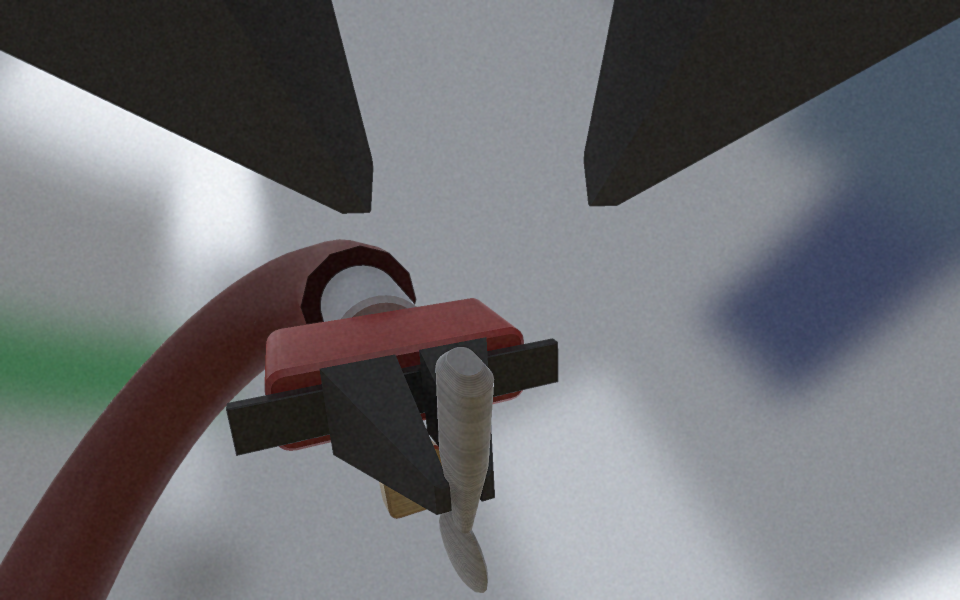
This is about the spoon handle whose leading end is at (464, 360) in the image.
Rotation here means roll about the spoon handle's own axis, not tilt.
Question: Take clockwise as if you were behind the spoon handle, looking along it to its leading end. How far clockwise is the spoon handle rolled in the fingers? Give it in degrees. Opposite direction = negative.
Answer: 17
